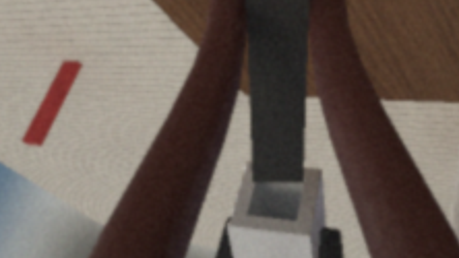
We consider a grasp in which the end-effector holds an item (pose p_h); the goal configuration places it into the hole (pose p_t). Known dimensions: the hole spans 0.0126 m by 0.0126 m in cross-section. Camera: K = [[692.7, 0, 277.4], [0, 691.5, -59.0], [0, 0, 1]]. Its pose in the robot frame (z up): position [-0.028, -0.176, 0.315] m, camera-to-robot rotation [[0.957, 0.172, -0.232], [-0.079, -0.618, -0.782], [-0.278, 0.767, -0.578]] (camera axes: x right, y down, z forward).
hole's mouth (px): (276, 196)
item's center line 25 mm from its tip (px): (277, 90)
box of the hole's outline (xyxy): [246, 173, 305, 221]
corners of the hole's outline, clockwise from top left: (257, 173), (305, 178), (296, 221), (246, 215)
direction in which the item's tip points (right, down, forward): [0.00, 0.84, 0.55]
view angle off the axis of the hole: 38°
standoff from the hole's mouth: 10 mm
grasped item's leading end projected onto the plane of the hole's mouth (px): (281, 190)
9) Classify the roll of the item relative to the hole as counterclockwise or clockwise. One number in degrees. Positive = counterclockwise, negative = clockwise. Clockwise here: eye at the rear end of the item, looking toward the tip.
11
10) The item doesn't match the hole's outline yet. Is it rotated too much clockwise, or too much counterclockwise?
It's rotated too much counterclockwise.
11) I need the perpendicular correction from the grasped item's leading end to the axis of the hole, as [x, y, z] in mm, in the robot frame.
[-0.7, 0.6, 2.0]
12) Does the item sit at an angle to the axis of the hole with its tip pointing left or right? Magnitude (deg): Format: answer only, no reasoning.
5° left
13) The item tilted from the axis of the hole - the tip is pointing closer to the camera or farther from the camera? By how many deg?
1° farther
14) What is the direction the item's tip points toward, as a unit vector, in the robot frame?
[0.02, -0.95, 0.32]
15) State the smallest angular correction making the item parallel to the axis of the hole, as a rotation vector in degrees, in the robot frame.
[1, 2, 5]
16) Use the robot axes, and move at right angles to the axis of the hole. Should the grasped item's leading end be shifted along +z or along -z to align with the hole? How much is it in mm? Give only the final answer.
2 mm +z
